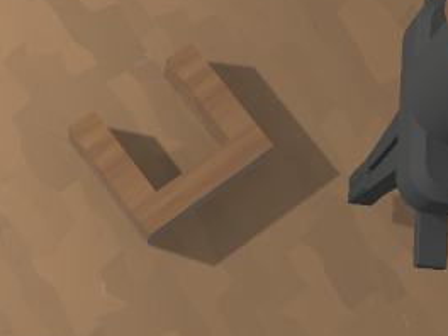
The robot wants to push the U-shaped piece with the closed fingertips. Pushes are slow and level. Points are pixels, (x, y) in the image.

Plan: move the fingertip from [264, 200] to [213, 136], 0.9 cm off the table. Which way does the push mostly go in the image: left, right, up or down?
up

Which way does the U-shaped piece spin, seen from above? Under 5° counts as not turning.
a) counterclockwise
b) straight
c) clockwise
a
